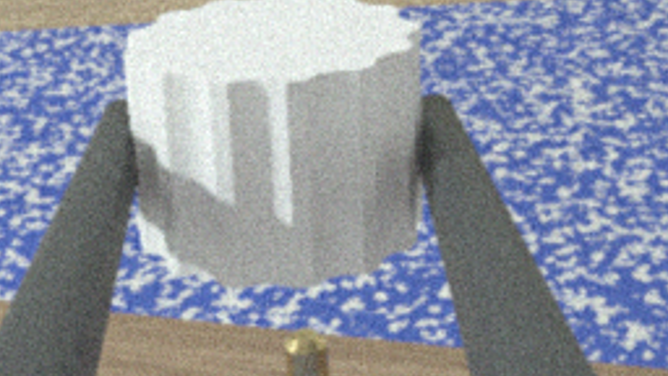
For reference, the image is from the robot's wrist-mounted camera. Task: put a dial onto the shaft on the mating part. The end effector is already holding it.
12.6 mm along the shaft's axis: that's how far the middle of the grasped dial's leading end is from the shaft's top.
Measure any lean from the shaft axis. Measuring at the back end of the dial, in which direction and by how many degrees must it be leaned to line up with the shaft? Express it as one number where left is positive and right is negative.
+2°
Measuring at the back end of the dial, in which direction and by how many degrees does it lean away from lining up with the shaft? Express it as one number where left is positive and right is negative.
-2°
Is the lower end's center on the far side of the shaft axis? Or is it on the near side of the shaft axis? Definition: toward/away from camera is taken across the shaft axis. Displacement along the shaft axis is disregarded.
far side
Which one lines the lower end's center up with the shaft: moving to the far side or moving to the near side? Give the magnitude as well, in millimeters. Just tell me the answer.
4.2 mm to the near side
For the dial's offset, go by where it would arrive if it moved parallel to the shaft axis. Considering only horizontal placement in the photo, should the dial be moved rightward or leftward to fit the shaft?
It should be moved rightward.
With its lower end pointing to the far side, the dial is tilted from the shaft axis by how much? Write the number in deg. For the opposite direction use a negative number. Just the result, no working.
-4
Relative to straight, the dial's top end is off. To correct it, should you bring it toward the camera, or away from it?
toward
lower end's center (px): [281, 225]
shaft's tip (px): [304, 334]
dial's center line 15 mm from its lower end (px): [274, 103]
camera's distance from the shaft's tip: 17.1 cm
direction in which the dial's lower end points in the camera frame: [0.06, 0.94, 0.35]
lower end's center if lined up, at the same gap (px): [296, 241]
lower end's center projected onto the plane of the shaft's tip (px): [290, 316]
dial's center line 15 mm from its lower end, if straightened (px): [270, 107]
